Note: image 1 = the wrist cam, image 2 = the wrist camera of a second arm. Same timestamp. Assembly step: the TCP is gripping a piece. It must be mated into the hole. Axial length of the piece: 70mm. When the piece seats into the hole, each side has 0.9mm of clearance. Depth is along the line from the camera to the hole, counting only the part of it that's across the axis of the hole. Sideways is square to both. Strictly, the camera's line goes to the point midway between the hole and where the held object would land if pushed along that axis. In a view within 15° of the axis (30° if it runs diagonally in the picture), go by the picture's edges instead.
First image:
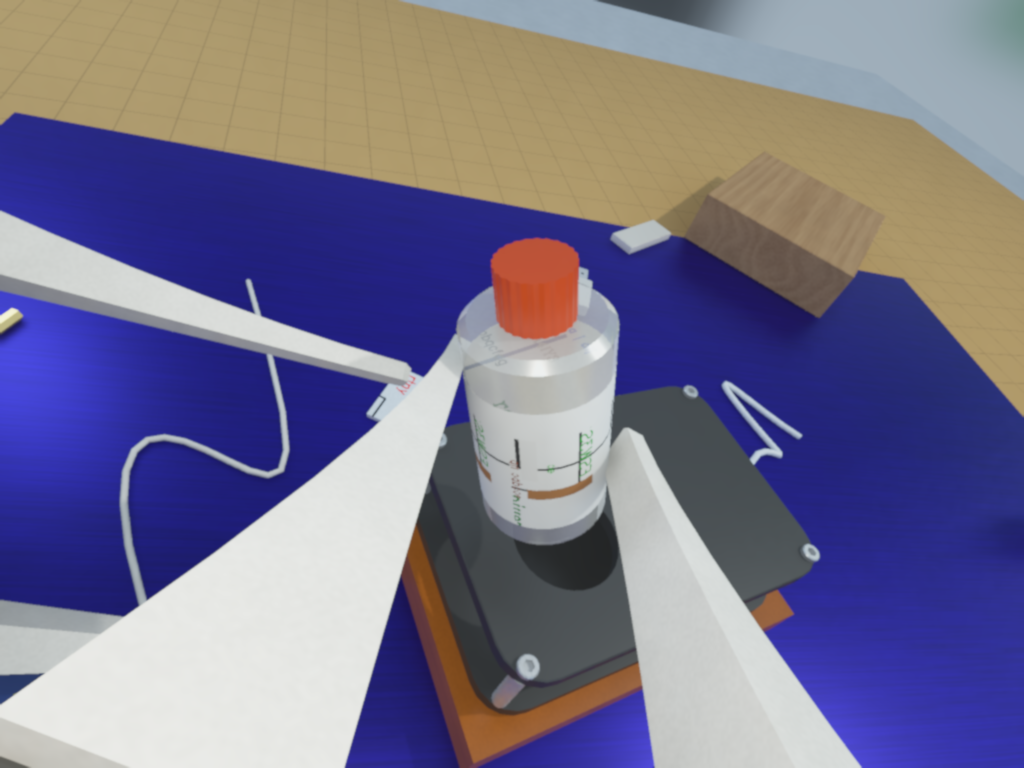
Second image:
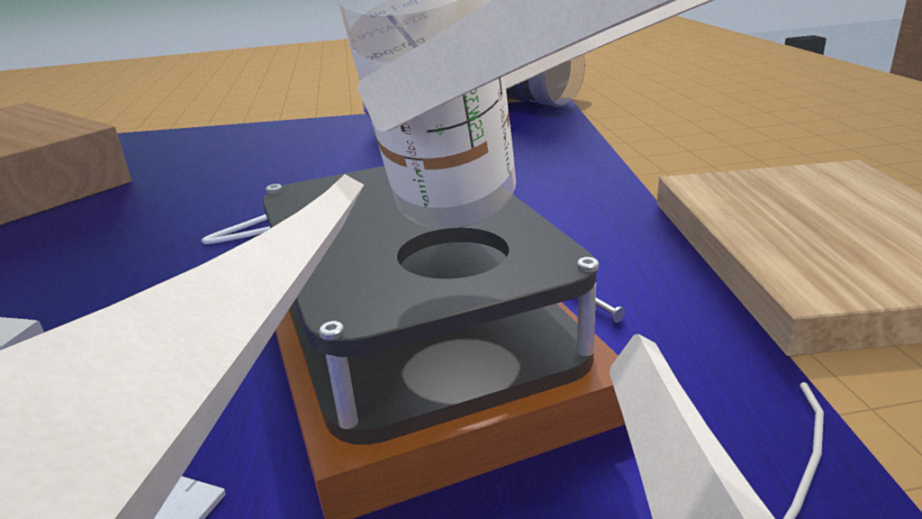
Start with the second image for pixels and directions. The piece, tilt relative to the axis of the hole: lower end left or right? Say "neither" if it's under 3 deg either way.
Right
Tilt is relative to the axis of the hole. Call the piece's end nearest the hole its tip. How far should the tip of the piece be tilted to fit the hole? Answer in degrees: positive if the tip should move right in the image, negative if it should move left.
-6°
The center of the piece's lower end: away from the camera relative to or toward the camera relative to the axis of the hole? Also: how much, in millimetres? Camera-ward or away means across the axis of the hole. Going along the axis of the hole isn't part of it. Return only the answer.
Toward, 15 mm
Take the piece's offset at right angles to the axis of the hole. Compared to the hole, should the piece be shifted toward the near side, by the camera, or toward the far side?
Toward the far side, 15 mm.
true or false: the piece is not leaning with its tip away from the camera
false
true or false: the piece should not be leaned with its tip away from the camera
true
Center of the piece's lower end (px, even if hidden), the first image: (543, 495)
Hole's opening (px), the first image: (566, 536)
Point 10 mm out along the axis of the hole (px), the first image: (577, 519)
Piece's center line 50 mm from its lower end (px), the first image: (538, 347)
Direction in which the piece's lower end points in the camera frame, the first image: [0.06, 0.73, 0.68]
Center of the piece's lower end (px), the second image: (455, 191)
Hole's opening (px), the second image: (452, 251)
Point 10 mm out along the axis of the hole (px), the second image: (450, 220)
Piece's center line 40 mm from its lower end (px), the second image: (427, 52)
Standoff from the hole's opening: 25 mm
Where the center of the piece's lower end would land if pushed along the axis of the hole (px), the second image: (461, 275)
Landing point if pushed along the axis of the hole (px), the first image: (518, 539)
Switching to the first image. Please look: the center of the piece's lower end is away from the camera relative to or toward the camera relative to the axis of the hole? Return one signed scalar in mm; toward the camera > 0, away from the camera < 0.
10
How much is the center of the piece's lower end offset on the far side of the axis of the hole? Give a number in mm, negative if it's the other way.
-10
